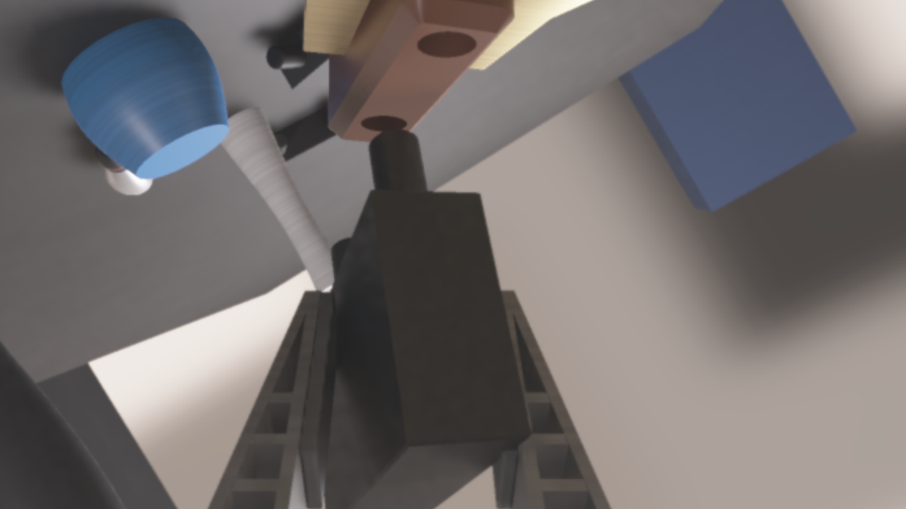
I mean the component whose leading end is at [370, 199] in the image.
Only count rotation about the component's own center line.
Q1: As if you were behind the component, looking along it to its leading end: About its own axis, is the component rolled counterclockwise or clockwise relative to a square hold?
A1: clockwise

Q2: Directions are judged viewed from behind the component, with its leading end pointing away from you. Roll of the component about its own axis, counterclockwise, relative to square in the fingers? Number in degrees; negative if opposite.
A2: -15.4

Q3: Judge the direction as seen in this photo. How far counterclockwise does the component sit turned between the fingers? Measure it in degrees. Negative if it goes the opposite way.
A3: -15.4
